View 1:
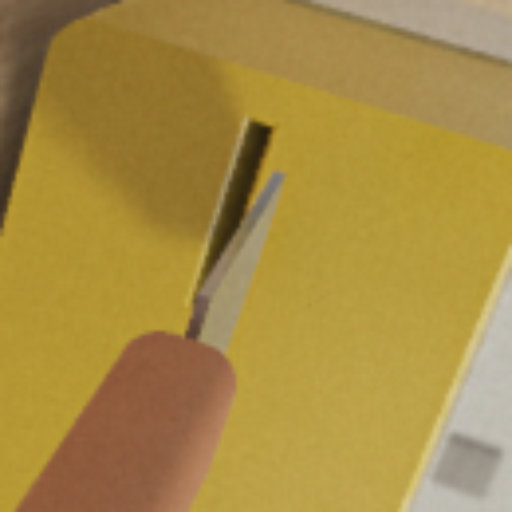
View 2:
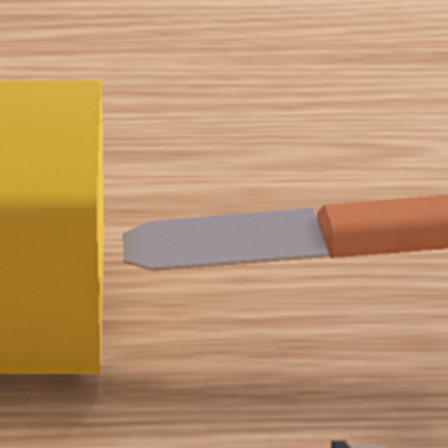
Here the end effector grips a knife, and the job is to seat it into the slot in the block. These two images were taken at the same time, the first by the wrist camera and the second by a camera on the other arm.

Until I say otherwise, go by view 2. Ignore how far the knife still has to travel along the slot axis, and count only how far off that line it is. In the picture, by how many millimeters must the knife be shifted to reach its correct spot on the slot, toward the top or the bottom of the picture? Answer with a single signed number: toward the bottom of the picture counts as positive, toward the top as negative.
+5 mm

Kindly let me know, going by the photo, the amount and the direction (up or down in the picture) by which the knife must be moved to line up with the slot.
Down, 5 mm

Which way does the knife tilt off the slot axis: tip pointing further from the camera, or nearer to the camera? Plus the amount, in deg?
further, 2°

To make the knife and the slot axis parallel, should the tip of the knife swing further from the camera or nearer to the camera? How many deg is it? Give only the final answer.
nearer, 2°

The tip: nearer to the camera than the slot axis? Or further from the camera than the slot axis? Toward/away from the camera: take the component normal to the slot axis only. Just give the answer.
nearer

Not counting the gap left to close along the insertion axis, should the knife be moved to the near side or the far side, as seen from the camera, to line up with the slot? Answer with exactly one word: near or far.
far

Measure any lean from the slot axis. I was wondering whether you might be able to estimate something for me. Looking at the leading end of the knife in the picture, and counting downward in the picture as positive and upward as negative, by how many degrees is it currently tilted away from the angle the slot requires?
+4°

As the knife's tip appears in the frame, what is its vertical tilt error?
Tip tilted down
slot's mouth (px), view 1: (229, 219)
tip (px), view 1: (259, 246)
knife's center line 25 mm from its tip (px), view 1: (224, 308)
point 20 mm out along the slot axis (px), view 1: (187, 257)
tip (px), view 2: (123, 247)
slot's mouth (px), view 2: (100, 263)
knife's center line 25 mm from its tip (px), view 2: (209, 240)
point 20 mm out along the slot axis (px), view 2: (168, 263)
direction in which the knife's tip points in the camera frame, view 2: [-1.00, 0.08, 0.05]
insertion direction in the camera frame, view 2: [-1.00, 0.01, 0.02]
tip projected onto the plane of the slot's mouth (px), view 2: (99, 247)
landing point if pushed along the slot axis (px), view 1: (271, 234)

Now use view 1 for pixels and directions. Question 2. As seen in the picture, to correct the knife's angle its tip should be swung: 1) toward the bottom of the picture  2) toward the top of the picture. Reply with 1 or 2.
1
